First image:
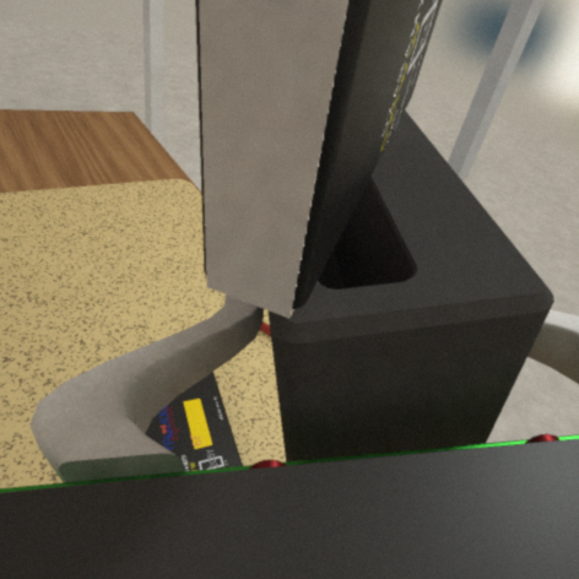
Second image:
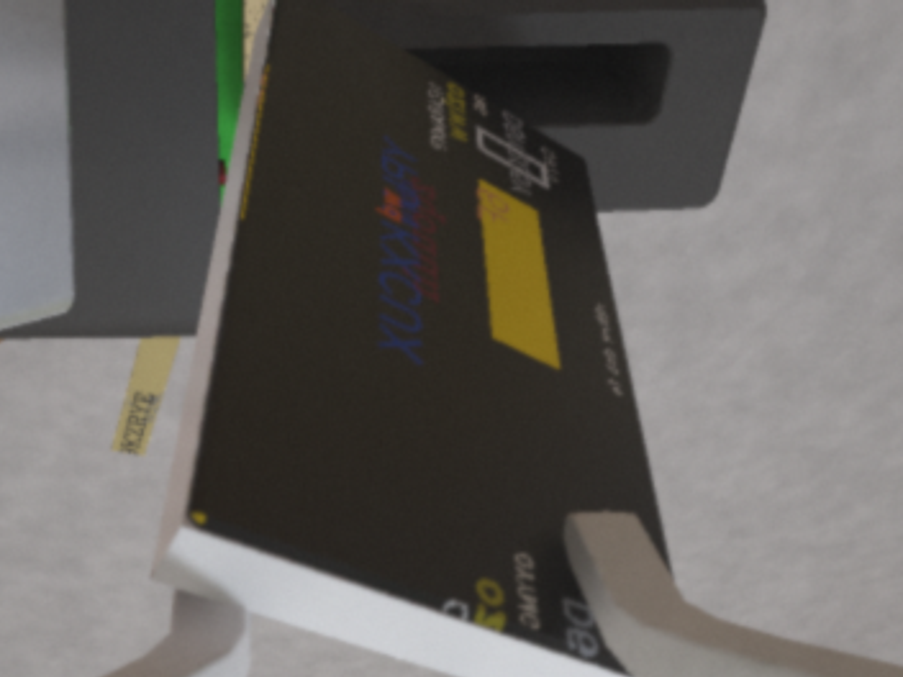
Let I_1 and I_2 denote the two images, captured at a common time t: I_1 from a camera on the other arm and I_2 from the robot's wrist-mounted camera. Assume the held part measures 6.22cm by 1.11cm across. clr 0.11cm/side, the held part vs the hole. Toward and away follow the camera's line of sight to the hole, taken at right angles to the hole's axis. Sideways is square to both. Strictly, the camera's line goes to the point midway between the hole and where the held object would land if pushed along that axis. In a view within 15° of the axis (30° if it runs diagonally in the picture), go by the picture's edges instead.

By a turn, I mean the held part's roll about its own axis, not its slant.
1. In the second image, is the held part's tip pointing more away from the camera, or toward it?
Away
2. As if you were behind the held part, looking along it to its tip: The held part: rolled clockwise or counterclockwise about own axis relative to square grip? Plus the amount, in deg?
28 deg clockwise
